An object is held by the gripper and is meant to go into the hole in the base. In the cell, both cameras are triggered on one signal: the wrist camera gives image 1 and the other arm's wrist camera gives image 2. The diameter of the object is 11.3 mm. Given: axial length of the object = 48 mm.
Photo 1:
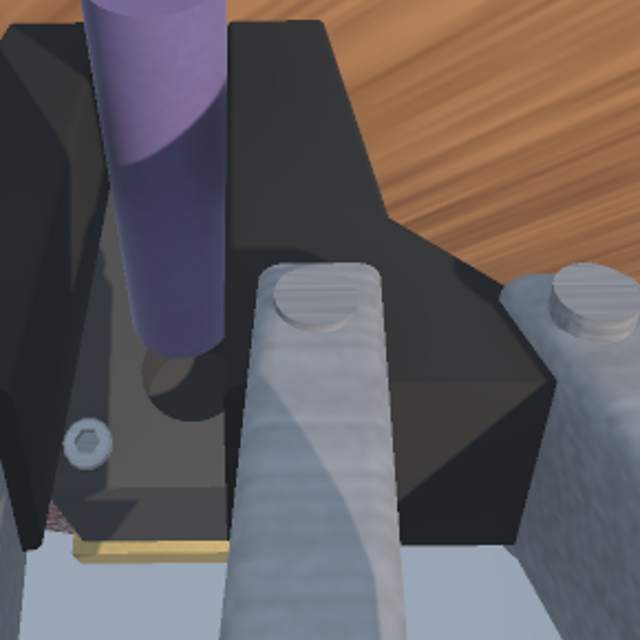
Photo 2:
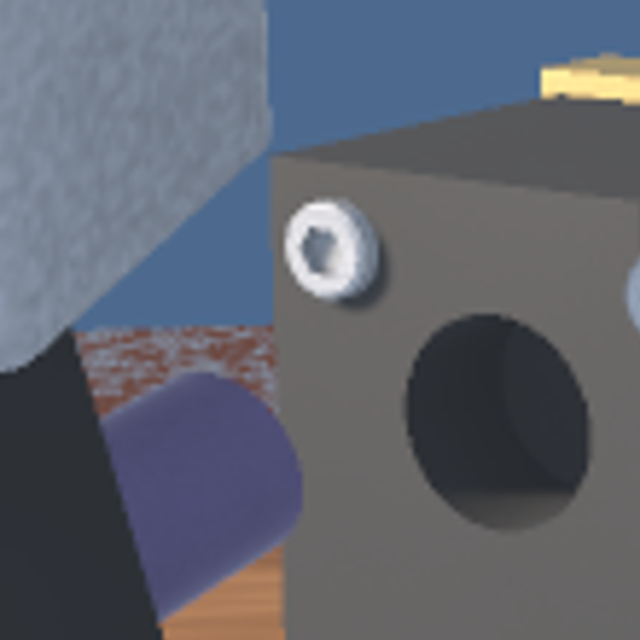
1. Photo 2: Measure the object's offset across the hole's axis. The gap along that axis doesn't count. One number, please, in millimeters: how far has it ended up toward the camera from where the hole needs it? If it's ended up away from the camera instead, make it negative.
+1.3 mm
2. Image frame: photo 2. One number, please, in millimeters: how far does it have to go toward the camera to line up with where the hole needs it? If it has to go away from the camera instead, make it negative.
-1.3 mm
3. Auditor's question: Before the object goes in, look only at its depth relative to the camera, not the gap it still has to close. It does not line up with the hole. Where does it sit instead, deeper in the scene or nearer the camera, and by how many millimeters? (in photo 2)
Nearer the camera, 1.3 mm
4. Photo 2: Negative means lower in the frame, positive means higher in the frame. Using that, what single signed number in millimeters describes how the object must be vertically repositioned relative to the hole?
-3.3 mm
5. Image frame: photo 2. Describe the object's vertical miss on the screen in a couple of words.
Too far up
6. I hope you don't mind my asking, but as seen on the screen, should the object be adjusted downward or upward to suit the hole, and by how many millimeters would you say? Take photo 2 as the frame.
Downward, 3.3 mm
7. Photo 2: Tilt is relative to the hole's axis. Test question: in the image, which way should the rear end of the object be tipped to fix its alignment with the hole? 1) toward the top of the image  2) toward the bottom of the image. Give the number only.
1
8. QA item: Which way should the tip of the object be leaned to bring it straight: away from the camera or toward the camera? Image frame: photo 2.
The tip should be leaned 4.0° away from the camera.
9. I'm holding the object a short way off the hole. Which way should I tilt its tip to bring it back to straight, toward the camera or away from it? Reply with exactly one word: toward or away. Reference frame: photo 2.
away
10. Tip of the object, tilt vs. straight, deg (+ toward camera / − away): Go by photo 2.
4.0°
